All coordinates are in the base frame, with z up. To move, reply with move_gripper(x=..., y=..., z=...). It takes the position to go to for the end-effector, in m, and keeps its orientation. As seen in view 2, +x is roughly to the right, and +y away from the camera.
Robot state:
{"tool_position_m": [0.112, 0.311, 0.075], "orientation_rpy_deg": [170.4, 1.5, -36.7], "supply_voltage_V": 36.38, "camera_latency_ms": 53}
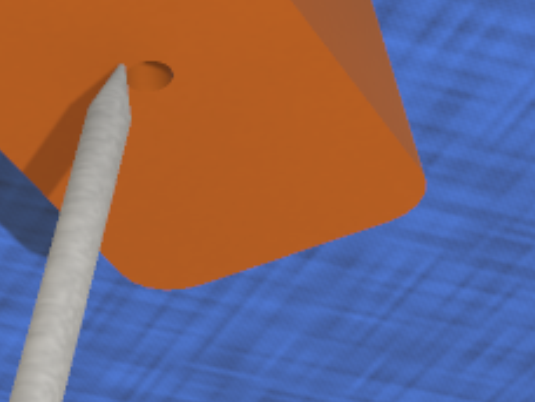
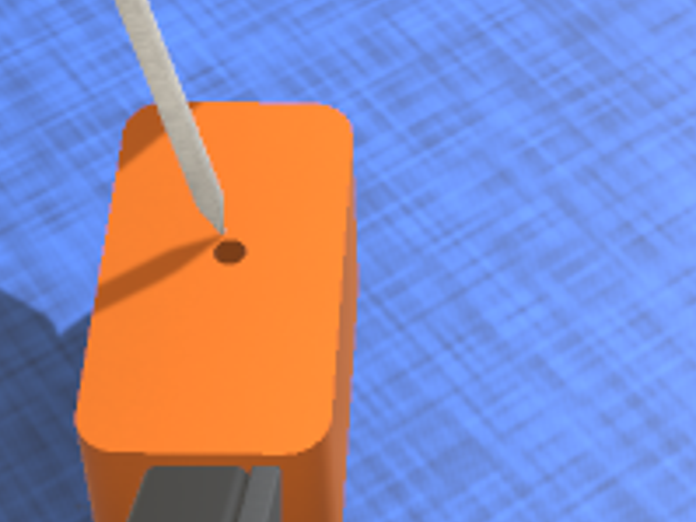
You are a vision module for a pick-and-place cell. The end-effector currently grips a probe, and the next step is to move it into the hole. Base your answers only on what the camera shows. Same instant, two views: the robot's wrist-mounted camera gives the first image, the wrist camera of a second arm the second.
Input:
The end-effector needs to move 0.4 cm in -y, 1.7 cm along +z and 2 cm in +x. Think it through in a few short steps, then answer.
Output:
Now at [0.112, 0.311, 0.075]
Move by [0.020, -0.004, 0.017]
x: 0.112 + 0.020 = 0.132
y: 0.311 - 0.004 = 0.307
z: 0.075 + 0.017 = 0.092
Final answer: move_gripper(x=0.132, y=0.307, z=0.092)

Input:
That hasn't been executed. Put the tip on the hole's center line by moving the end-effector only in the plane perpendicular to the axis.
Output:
move_gripper(x=0.113, y=0.309, z=0.075)
